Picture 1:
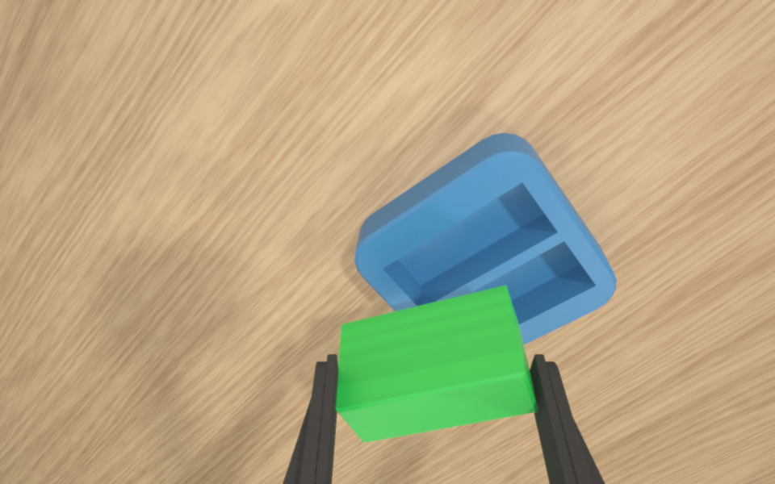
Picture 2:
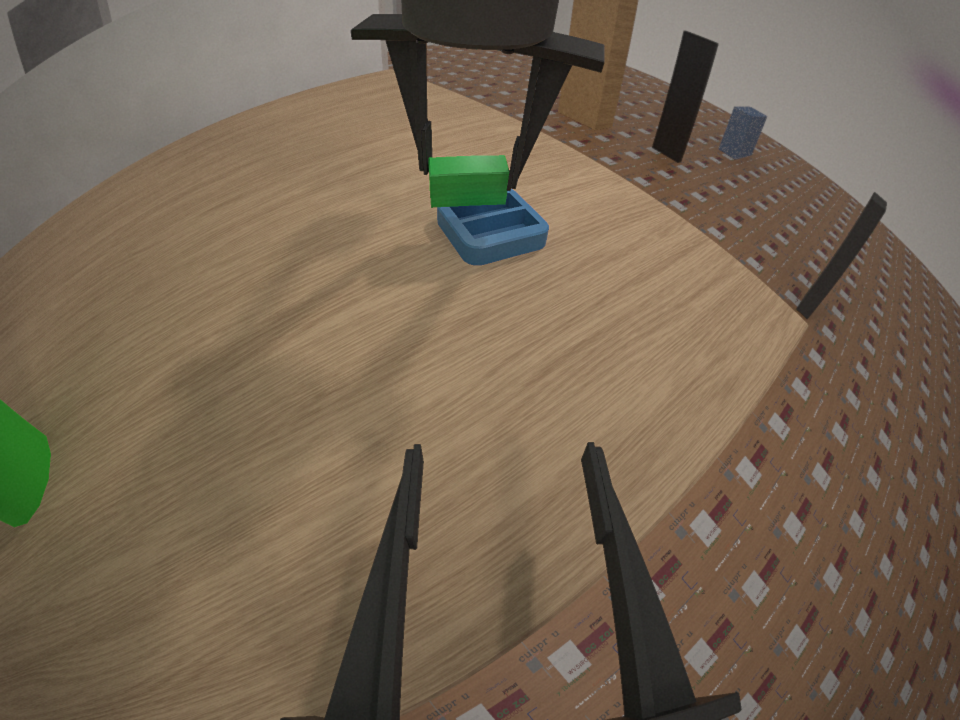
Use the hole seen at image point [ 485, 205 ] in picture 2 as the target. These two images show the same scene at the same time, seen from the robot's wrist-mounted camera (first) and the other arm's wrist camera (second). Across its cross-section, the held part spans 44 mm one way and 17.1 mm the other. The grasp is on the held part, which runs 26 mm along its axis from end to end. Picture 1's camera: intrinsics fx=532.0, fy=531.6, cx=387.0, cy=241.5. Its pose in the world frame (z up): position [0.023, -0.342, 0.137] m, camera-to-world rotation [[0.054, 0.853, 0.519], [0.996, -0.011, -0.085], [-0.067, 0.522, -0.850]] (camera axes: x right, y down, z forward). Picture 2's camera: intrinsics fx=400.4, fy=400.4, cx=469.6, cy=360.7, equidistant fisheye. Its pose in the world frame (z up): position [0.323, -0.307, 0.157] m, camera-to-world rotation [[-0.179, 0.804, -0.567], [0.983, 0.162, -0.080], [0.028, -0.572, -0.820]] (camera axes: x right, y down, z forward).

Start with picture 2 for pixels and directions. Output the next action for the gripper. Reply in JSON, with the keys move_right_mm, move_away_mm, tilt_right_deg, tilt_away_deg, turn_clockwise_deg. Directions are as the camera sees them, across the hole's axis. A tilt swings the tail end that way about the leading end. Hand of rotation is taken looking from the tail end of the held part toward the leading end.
{"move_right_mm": 12.1, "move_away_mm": 12.3, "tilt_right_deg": -1, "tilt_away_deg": 12, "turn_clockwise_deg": -18}
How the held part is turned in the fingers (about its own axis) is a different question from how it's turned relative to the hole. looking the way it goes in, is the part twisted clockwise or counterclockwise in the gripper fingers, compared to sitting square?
counterclockwise
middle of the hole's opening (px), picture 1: [467, 251]
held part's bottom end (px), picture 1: [430, 322]
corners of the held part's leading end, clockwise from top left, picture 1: [345, 323], [503, 285], [515, 322], [367, 355]
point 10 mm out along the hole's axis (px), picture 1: [469, 272]
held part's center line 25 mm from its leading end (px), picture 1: [436, 408]
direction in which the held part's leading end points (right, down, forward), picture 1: [0.00, -0.68, 0.73]
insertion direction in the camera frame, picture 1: [0.07, -0.52, 0.85]
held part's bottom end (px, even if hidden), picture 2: [466, 196]
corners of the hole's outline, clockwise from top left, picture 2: [448, 205], [509, 192], [522, 205], [459, 220]
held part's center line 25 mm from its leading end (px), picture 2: [468, 165]
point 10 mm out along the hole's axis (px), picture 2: [486, 192]
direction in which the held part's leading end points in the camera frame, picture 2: [-0.04, 0.39, 0.92]
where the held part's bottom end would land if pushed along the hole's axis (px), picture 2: [466, 214]
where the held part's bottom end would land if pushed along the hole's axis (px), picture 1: [430, 292]
